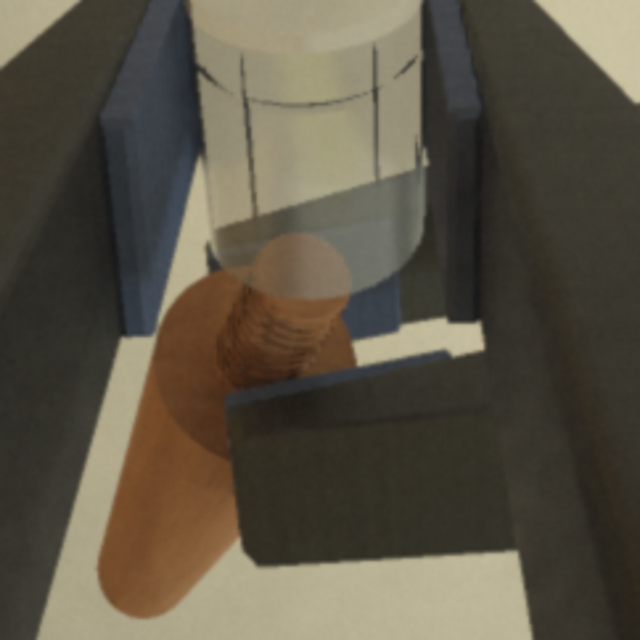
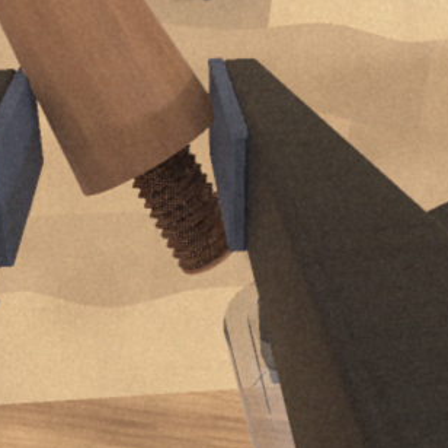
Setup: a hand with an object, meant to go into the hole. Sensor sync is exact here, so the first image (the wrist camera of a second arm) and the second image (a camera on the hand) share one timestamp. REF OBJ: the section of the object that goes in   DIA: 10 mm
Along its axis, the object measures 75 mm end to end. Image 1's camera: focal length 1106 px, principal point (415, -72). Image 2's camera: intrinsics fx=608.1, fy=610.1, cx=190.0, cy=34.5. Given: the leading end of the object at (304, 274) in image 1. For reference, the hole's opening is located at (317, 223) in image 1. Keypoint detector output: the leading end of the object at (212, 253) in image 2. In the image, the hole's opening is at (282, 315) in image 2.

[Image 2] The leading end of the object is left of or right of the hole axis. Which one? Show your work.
Tip at (212, 253), hole at (282, 315)
Gap along the axis ≈ 13.2 mm
Pushed straight in, it lands at (230, 325)
Its miss has a component of 53.4 px left
Scale that way ≈ 6.78 px/mm
Offset = 53.4 / 6.78 = 7.9 mm
=> Left

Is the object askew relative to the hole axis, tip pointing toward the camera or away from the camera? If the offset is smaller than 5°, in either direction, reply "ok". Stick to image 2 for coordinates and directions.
Toward

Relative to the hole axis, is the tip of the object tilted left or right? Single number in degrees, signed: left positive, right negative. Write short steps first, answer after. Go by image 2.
Tip at (212, 253)
30 mm back along its center line: (104, 69)
If it were straight, that would be at (164, 59)
The difference has a component of 67.3 px left
At about 7.6 px/mm, that's 67.3 / 7.6 = 8.9 mm
Its tail end leans asin(8.9 / 30) = 17° that way, so its tip points right
=> -17
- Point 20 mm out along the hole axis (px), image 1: (325, 389)
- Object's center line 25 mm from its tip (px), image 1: (239, 394)
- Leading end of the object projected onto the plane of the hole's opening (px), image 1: (298, 166)

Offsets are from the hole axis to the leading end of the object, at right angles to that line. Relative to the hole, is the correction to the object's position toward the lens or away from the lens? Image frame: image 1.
Toward the lens

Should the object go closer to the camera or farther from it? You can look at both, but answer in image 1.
Closer
